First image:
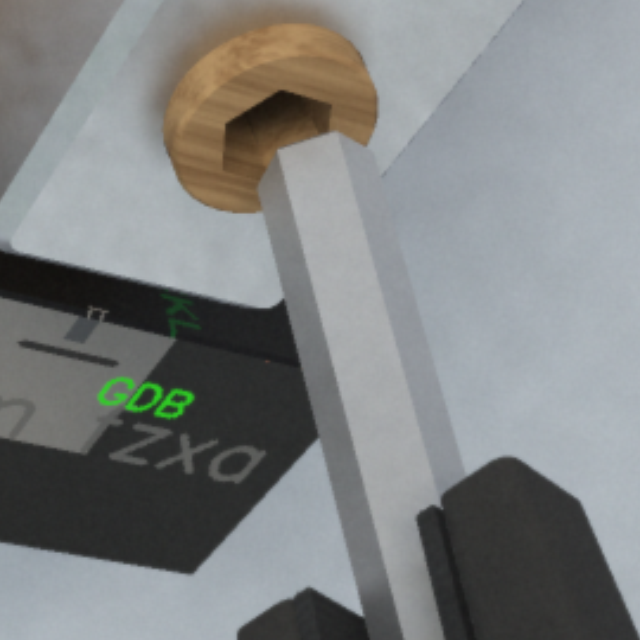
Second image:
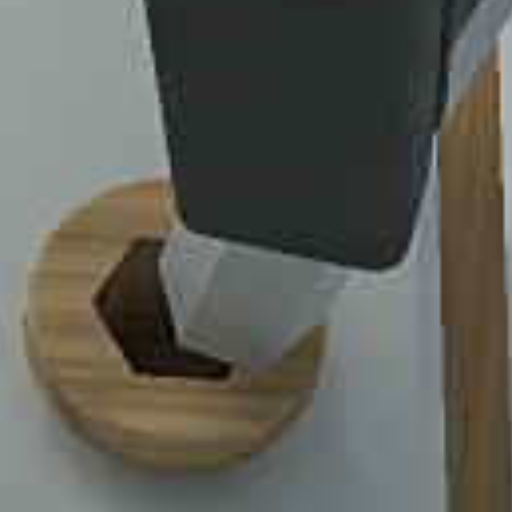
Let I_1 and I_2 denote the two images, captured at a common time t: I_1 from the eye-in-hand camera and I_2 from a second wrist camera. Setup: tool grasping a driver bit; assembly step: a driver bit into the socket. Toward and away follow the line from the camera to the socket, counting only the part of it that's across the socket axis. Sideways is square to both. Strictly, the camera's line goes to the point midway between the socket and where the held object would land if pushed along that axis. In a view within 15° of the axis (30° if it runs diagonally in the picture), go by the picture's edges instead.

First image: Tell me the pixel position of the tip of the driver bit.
[313, 164]
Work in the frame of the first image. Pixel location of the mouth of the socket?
[276, 137]
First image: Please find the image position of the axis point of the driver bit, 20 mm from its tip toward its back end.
[369, 374]
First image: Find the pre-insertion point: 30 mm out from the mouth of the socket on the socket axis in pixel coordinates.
[388, 418]
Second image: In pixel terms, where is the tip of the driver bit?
[238, 294]
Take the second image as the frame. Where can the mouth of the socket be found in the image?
[180, 308]
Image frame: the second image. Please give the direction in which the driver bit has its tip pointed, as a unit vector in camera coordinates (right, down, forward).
[-0.21, 0.11, 0.97]
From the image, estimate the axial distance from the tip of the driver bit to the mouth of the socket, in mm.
2
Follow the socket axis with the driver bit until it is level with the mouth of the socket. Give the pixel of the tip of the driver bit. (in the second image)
[233, 313]
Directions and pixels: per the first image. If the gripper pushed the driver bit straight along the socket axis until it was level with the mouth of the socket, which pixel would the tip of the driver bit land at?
[305, 147]
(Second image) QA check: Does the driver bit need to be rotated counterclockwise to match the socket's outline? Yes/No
Yes
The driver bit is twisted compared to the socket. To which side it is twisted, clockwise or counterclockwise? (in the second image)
Clockwise
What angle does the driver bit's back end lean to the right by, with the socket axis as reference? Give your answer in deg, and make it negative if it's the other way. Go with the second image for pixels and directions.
4
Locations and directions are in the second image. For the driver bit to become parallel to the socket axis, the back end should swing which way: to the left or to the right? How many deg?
4 deg left
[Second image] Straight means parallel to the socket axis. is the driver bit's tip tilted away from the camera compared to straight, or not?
yes
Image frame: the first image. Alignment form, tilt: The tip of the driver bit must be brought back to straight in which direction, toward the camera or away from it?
The tip must be brought back 8° away from the camera.
